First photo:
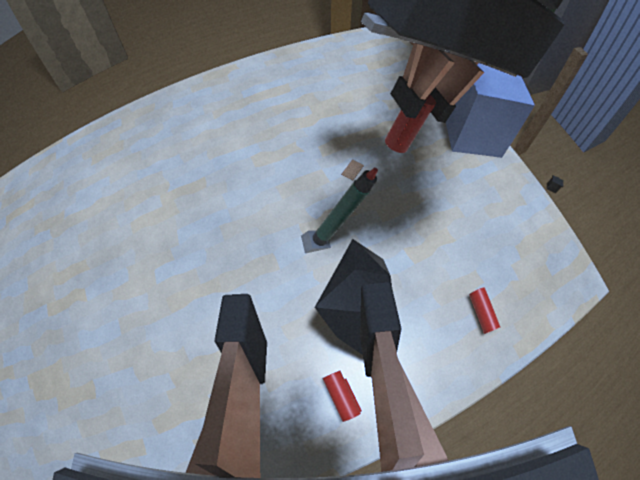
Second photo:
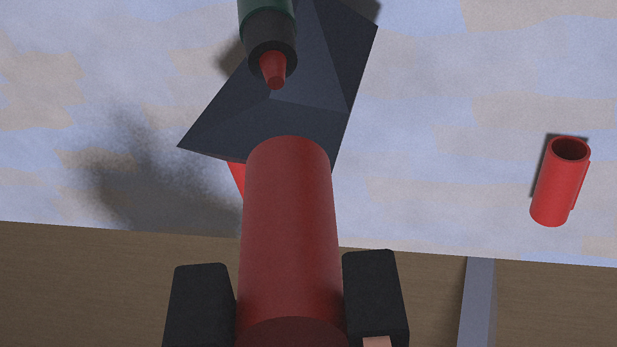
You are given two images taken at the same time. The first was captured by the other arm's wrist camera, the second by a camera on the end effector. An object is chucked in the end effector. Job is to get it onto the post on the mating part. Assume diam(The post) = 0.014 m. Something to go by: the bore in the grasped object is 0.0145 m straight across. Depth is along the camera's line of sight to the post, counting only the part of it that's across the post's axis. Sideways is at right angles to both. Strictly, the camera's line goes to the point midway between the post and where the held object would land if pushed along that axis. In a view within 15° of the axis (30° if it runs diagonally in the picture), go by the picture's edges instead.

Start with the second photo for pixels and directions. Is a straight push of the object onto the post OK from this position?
No. Swing the object's tail end 4.6° right and 5.5° away from the camera, pivoting on its leading end. Then push it straight on.
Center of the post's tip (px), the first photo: (375, 169)
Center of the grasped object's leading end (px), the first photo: (395, 144)
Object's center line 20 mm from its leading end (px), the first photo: (408, 123)
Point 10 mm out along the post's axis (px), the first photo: (382, 161)
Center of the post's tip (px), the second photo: (275, 83)
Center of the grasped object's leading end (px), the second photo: (288, 168)
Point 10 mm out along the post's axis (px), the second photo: (279, 109)
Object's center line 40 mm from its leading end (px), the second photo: (291, 334)
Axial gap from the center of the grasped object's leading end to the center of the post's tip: 0.0289 m
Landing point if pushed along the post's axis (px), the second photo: (276, 83)
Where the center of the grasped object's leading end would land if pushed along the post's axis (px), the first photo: (375, 169)
